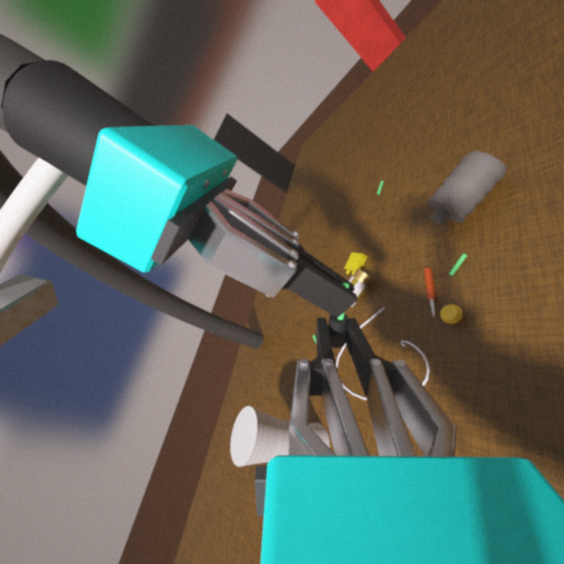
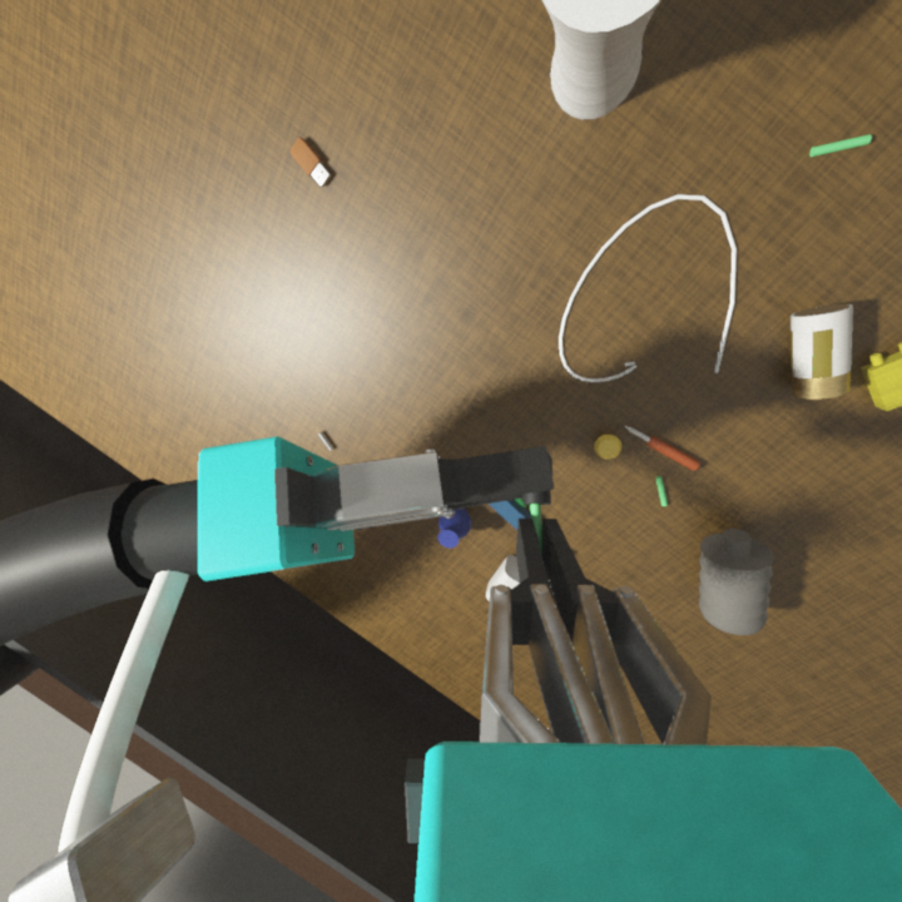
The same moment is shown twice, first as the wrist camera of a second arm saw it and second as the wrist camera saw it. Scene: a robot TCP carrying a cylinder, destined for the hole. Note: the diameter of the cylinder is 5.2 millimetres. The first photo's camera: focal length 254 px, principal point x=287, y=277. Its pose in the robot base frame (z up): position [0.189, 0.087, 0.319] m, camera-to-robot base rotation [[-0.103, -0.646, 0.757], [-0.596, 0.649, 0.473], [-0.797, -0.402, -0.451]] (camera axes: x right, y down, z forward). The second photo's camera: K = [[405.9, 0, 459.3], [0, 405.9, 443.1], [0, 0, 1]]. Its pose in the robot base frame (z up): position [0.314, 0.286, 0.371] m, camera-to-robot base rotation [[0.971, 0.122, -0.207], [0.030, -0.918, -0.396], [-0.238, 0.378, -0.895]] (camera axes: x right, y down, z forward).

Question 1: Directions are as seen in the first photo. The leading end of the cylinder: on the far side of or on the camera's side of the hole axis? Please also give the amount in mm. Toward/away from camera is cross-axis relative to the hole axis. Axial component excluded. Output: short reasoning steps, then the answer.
The first photo: tip at x=340, y=317, hole at x=338, y=317
The second photo: tip at x=535, y=504, hole at x=537, y=504
Let g be the gap along the axis, d the offset away from the first photo's camera, and s the offset to the right in the first photo
s ≈ 1.3 mm
In the first photo it looks -0.1 mm out along the axis: 0.78 g + 0.63 d = -0.1
In the second photo it looks -0.8 mm across the axis (right is positive): 0.93 d - 0.37 s = -0.8
Solving: g = 0.1 mm, d = -0.3 mm
Final answer: Camera's side, 0.3 mm
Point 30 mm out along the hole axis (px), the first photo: x=343, y=284
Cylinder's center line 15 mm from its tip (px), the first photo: x=342, y=301
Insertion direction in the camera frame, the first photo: [-0.01, 0.86, 0.51]
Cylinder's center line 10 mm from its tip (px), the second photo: x=536, y=524
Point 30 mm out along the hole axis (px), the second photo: x=539, y=564
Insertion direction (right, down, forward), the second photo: [0.00, -0.97, 0.22]
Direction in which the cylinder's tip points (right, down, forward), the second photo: [0.01, -0.97, 0.22]
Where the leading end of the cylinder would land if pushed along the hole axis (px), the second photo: x=535, y=504
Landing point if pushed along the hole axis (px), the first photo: x=340, y=317
